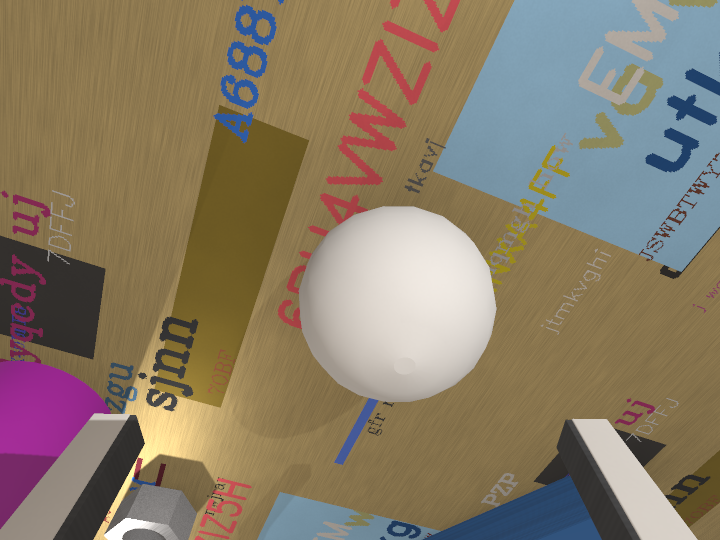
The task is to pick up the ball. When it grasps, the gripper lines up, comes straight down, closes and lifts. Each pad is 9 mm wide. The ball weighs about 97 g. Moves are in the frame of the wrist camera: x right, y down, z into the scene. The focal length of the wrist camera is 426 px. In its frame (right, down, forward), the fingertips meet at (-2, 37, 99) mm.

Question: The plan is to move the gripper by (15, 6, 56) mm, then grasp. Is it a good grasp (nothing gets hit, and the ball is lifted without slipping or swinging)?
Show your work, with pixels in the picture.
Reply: Open fingertips: (261, 388) and (528, 391)
Their height above the table: 45 mm
Way in: clear.
The fingers overlap it by 10 mm from their tips.
They meet a corner or a slope.
That's too steep for friction to hold.
Answer: No

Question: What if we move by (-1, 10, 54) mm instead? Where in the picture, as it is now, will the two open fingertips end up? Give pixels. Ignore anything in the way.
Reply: (216, 399) and (487, 402)

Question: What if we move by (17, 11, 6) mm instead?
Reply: (222, 462) and (615, 466)

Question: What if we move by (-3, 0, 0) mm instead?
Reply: (128, 428) and (547, 433)

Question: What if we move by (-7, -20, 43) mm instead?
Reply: (186, 319) and (477, 323)

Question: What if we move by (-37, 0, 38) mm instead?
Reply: (85, 384) and (389, 388)

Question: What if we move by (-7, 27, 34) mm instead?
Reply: (174, 476) and (486, 478)

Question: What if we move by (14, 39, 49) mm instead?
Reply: (254, 487) and (533, 490)
